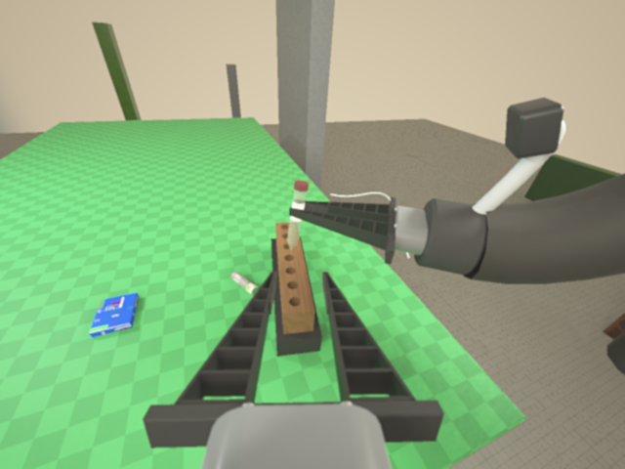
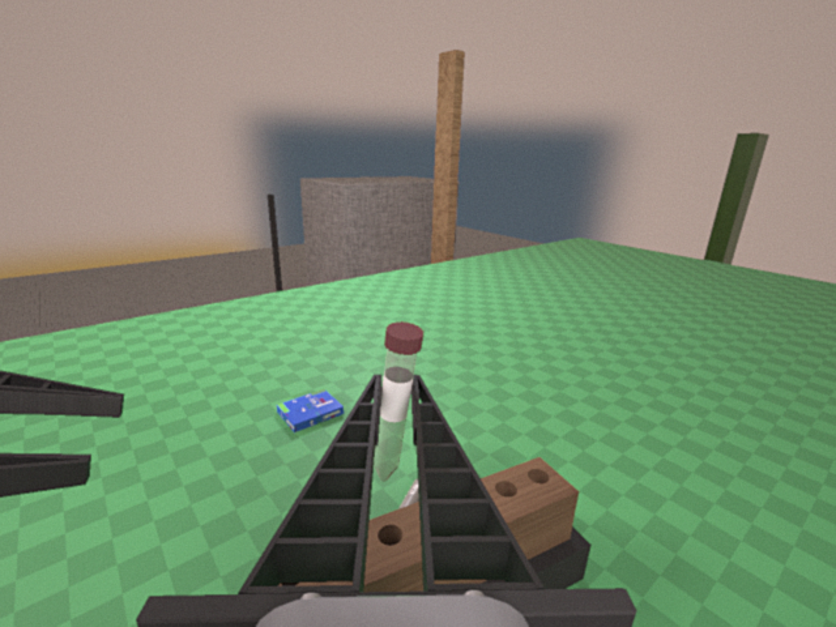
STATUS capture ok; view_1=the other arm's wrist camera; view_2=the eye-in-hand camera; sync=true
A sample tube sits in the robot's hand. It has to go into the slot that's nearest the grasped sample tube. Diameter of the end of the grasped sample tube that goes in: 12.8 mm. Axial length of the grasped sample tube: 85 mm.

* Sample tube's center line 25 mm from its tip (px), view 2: (389, 441)
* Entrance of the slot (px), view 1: (290, 270)
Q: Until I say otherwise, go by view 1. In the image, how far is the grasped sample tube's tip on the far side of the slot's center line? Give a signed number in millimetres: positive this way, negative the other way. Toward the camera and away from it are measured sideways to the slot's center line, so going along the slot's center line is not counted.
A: -4
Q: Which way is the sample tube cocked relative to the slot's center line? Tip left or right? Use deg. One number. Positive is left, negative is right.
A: 7
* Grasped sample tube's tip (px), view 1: (291, 249)
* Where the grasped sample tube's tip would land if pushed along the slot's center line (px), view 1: (291, 272)
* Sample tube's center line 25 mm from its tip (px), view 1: (294, 231)
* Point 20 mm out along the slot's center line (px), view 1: (290, 259)
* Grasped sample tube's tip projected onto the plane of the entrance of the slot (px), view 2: (383, 538)
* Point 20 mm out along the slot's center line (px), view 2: (390, 506)
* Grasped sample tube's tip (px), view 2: (383, 479)
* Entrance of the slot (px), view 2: (390, 534)
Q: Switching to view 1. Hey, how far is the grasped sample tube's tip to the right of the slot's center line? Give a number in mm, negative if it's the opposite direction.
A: 1
